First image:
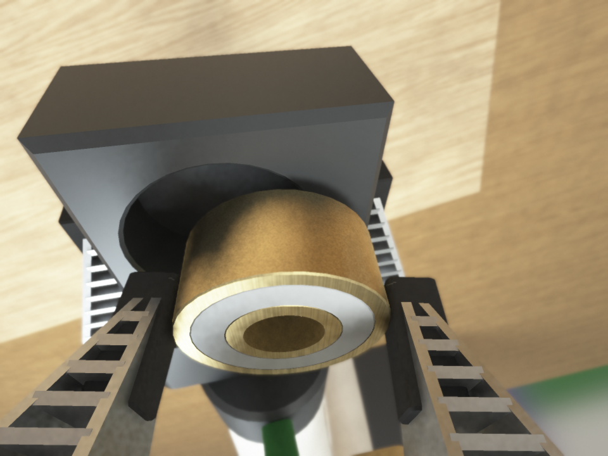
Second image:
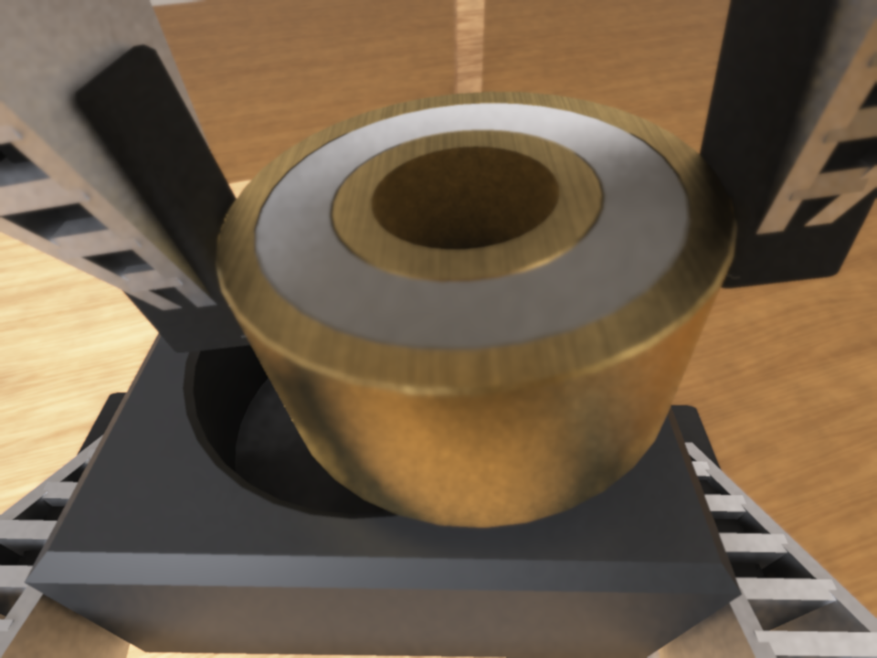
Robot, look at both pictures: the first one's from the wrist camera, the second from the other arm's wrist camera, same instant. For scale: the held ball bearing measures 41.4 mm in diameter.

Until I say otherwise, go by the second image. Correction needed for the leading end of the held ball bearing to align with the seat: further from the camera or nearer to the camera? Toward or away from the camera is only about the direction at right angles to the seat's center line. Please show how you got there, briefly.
The second image: leading end at [473, 341], seat at [374, 343]
The first image: leading end at [280, 257], seat at [226, 241]
Let g be the gap along the axis, d the offset away from the second image's camera, and s the offset to the right in the second image
s ≈ 11.5 mm
In the second image it looks -0.9 mm out along the axis: 0.67 g + 0.73 d - 0.1 s = -0.9
In the first image it looks 4.6 mm out along the axis: 0.75 g - 0.65 d - 0.08 s = 4.6
Solving: g = 4.3 mm, d = -3.6 mm
Answer: further
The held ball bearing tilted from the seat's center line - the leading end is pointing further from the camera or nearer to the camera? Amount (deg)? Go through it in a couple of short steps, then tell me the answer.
If it were straight, the held ball bearing would be seen about 43° from end-on
It's seen about 42° from end-on
Its tail end leans 43 - 42 = 1° nearer to the camera, so its leading end points further from the camera
Answer: further, 1 degree
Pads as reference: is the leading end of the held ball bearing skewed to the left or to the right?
left
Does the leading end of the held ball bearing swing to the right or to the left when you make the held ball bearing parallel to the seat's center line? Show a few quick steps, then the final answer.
Leading end at [473, 341]
10 mm back along its center line: [468, 272]
If it were straight, that would be at [481, 271]
The difference has a component of 12.7 px to the left
At about 10.33 px/mm, that's 12.7 / 10.33 = 1.2 mm
Its tail end leans asin(1.2 / 10) = 7° that way, so its leading end points to the right
Answer: left
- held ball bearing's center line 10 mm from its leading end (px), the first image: [282, 295]
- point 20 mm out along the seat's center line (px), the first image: [232, 322]
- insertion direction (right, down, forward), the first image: [-0.21, -0.72, 0.66]
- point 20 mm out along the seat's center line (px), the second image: [360, 197]
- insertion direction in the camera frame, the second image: [-0.03, 0.69, 0.72]
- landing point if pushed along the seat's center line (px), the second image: [470, 366]
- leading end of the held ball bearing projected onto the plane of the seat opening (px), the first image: [277, 243]
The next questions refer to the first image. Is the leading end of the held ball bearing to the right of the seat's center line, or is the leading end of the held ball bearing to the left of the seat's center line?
right
